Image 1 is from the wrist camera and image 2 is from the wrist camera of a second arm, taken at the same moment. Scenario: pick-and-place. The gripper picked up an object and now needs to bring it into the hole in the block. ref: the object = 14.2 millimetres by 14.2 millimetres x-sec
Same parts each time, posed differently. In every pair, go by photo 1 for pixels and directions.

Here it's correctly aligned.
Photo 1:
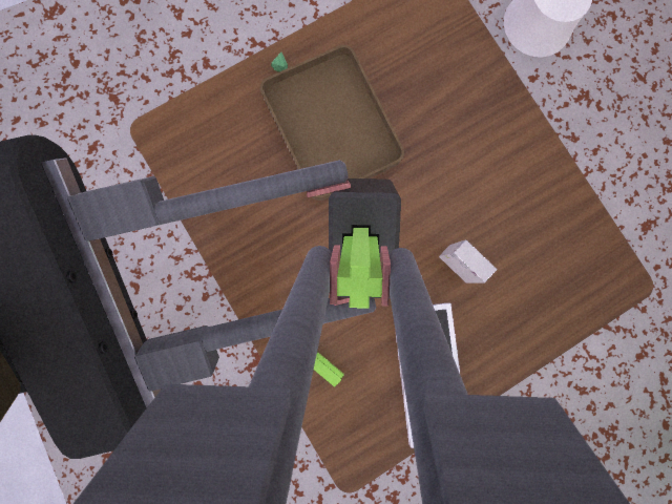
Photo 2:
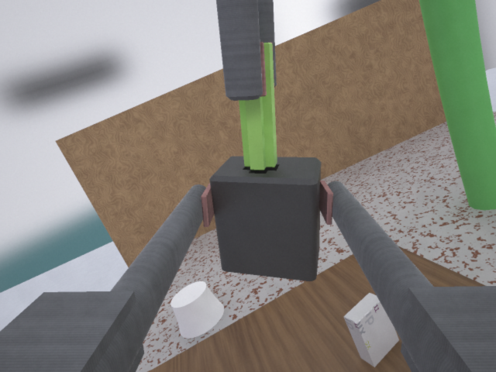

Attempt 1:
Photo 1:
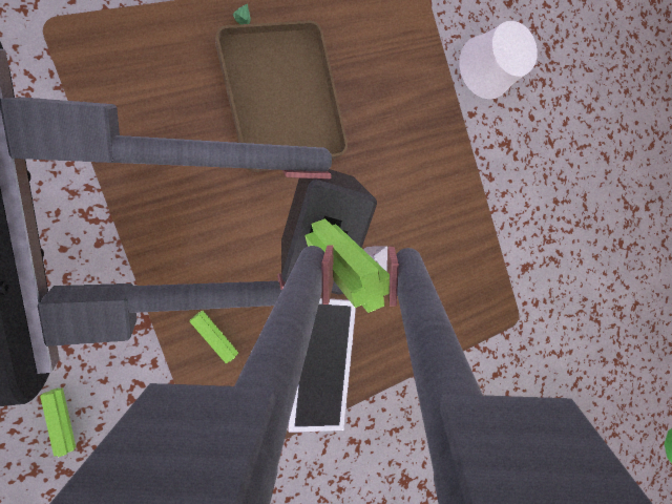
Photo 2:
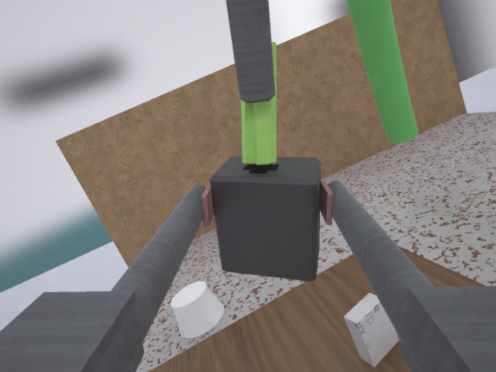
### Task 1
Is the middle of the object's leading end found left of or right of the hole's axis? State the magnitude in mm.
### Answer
Left, 2.6 mm
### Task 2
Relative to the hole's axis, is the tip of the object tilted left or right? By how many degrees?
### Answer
Left, 12°
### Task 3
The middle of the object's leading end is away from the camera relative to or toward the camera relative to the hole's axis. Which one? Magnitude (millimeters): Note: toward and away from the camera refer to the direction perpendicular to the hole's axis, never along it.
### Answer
Toward, 1.8 mm
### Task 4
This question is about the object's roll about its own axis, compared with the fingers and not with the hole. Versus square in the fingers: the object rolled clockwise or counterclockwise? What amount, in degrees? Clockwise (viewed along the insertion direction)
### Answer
Counterclockwise, 13°

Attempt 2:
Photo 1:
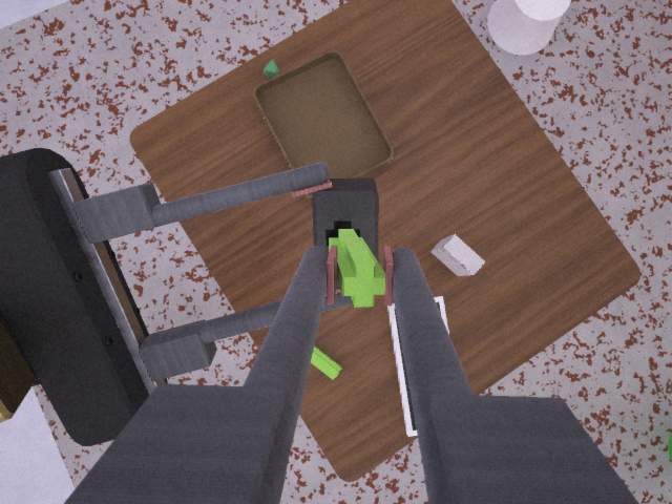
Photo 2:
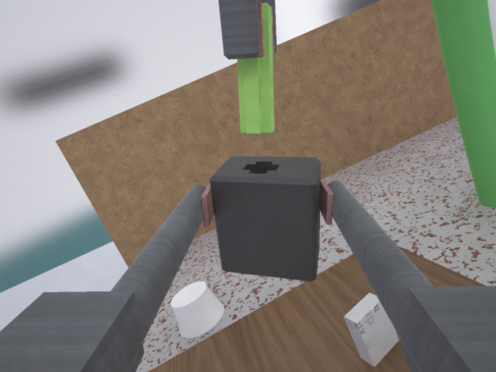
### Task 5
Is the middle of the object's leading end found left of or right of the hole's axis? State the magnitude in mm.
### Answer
Right, 1.9 mm
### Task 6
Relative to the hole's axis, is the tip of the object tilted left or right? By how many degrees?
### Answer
Left, 9°
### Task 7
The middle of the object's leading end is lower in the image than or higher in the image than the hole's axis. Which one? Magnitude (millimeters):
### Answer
Higher, 1.1 mm
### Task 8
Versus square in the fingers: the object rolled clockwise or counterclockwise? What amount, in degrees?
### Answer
0°
